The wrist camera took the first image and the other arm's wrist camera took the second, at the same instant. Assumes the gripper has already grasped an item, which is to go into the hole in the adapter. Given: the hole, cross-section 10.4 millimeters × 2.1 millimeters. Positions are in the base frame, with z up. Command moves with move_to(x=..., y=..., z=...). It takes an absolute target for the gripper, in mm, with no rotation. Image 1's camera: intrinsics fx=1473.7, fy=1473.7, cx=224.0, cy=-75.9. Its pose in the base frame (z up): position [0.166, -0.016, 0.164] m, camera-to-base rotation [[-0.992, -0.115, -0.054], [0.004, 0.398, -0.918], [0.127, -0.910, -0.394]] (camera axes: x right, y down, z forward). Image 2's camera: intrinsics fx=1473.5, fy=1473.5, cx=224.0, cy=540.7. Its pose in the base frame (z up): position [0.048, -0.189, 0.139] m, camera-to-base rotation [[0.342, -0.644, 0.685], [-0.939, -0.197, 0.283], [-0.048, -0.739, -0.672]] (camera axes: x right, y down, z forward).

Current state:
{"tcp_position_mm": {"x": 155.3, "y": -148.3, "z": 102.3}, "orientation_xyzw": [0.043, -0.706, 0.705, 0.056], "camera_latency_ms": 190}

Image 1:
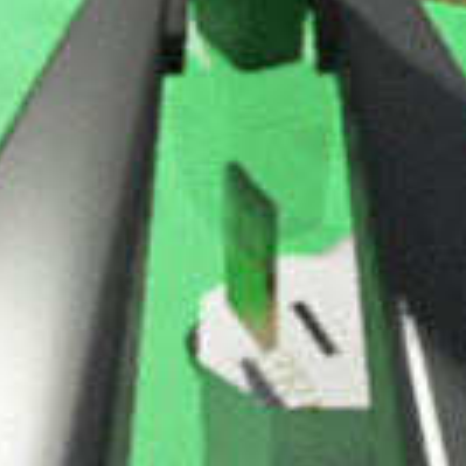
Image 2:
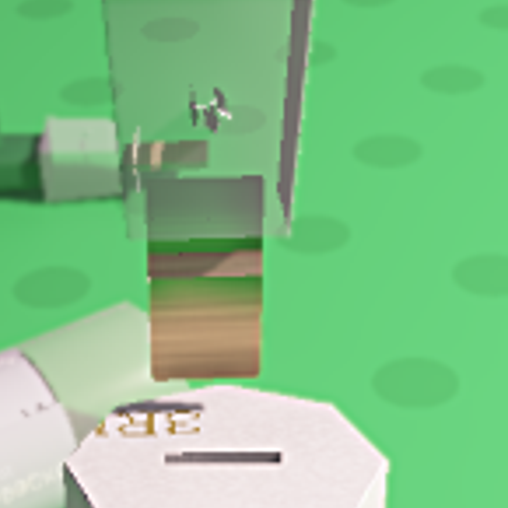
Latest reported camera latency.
190 ms
